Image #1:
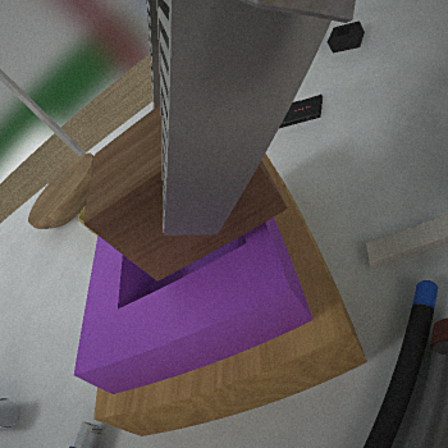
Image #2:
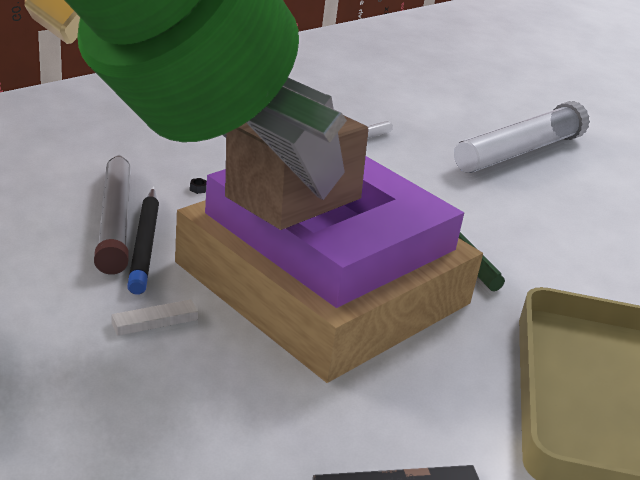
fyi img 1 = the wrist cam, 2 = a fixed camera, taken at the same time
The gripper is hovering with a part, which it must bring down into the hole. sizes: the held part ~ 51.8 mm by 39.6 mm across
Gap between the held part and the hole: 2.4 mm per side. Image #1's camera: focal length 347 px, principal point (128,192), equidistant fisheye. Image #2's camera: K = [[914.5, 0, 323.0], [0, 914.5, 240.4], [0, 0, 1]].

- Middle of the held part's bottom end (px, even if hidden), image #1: (211,211)
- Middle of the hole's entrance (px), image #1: (173,238)
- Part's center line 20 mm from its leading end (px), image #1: (180,177)
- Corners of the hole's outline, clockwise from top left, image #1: (124,235), (223,172), (246,243), (117,309)
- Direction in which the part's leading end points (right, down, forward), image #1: [0.66, 0.61, 0.45]
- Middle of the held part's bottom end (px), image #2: (293,198)
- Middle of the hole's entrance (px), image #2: (324,195)
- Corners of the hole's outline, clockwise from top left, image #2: (251,191), (334,162), (395,199), (313,232)
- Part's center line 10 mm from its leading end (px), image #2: (294,180)
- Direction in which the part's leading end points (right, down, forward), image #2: [-0.07, 0.86, 0.50]
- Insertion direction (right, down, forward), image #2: [-0.12, 0.83, 0.54]
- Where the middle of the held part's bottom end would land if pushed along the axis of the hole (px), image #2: (292,205)
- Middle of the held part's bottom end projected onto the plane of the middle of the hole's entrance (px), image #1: (215,216)

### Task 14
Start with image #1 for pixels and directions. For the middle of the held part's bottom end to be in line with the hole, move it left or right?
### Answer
Left

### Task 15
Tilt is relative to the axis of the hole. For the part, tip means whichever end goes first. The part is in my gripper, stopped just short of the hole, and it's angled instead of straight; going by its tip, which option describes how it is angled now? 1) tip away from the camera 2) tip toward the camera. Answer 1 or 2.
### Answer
1

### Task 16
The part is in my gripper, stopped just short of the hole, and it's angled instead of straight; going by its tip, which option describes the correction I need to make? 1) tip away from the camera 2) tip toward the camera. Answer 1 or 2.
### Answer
2

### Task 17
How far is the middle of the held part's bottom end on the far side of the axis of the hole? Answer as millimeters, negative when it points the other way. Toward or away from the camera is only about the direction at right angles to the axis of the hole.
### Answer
-9

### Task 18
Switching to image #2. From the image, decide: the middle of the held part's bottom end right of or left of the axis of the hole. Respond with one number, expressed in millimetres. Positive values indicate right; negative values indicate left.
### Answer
-15

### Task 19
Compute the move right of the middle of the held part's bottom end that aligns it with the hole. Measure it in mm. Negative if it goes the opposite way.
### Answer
15

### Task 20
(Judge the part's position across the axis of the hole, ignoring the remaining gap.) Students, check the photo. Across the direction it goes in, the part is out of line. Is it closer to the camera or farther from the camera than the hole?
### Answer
Closer

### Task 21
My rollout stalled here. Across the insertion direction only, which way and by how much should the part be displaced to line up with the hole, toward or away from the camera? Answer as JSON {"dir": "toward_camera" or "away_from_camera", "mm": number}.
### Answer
{"dir": "away_from_camera", "mm": 13}
